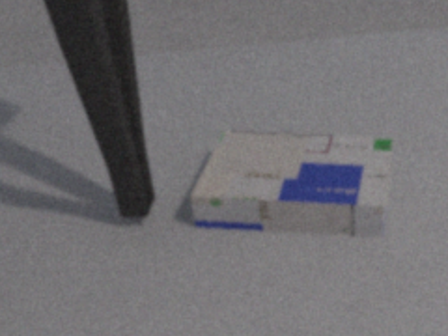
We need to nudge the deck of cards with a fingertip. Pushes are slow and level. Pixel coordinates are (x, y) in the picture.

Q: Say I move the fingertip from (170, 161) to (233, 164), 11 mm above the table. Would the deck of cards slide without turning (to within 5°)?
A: Yes
